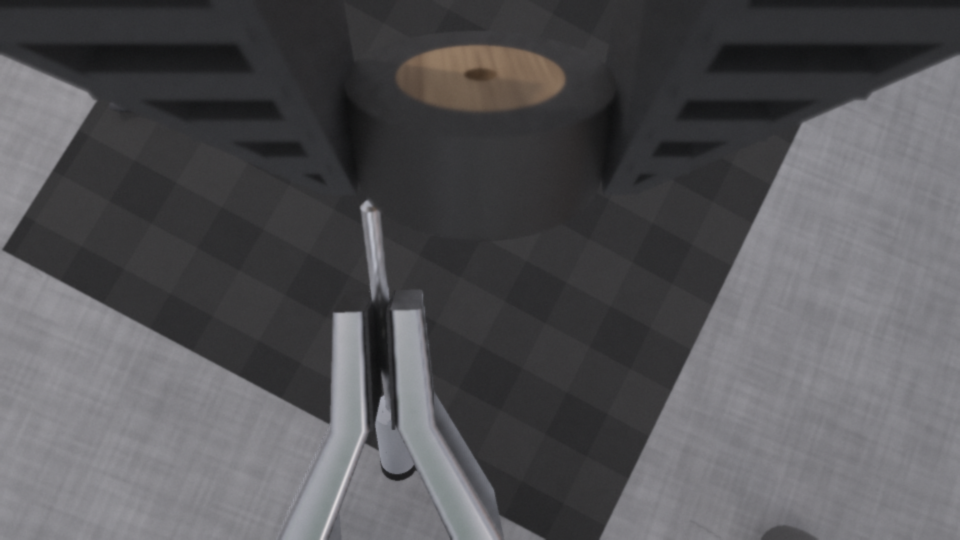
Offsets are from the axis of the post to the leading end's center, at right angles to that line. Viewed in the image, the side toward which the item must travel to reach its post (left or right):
Left

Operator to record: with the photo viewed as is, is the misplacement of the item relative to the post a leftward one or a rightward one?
Rightward

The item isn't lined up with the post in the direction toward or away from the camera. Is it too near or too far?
Too near

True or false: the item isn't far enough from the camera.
True

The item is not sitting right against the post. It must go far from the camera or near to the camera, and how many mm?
Far from the camera, by 11.5 mm.
